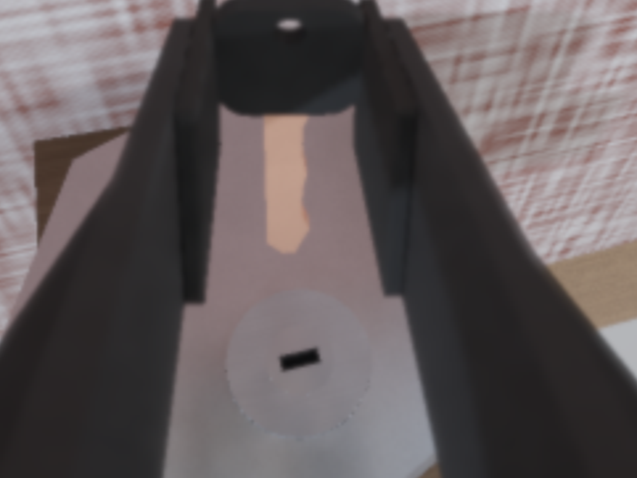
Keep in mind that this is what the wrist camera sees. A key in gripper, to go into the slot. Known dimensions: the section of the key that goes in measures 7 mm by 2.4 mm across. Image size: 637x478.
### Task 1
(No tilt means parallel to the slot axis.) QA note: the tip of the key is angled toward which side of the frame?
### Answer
Right
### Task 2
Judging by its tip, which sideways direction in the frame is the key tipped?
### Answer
Right
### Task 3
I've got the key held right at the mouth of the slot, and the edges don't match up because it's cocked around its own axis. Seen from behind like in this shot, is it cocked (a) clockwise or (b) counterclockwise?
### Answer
a
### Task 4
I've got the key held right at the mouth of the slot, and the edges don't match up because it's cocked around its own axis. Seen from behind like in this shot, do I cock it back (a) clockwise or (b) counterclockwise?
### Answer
b
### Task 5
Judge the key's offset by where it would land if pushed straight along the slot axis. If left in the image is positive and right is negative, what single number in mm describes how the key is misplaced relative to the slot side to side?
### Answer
+4.4 mm
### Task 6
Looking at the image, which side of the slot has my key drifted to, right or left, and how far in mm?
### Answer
Left, 4.4 mm
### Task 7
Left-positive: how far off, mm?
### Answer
4.4 mm
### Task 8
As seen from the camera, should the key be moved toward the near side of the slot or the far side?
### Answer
near
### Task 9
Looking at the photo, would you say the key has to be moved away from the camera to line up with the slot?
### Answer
No
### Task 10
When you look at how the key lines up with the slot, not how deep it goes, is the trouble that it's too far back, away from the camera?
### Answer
Yes
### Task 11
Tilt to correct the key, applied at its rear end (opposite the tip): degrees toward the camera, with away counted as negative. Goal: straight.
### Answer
9.1°
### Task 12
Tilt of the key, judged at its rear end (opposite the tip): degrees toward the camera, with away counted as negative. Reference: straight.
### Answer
-9.1°
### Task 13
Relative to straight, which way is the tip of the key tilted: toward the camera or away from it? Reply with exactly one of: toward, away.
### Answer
toward
